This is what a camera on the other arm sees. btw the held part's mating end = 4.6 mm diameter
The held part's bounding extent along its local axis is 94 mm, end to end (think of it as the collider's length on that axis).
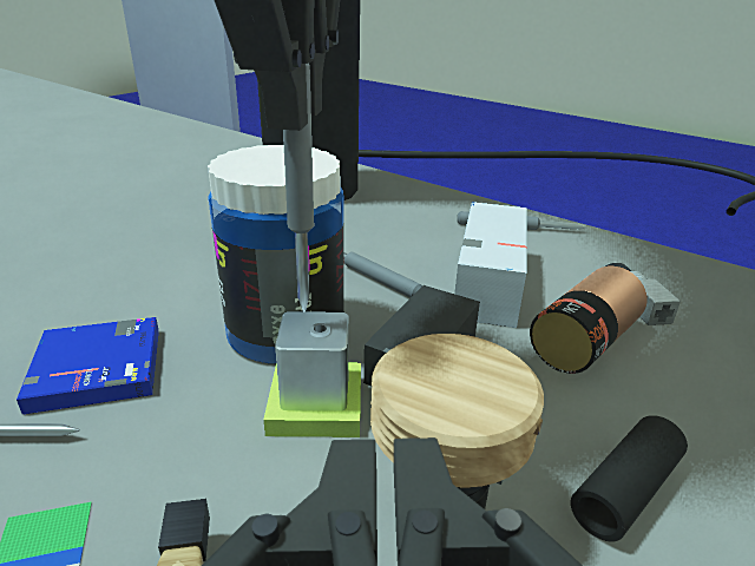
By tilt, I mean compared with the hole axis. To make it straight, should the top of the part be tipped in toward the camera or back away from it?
It should be tipped 3 degrees in toward the camera.
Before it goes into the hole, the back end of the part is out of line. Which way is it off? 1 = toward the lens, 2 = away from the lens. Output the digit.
2
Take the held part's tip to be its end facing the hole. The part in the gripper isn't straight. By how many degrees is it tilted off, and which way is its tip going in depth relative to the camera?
3°, tip toward the camera
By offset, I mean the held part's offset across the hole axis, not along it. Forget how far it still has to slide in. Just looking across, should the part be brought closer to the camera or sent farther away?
closer
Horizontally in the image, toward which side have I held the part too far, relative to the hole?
The left.
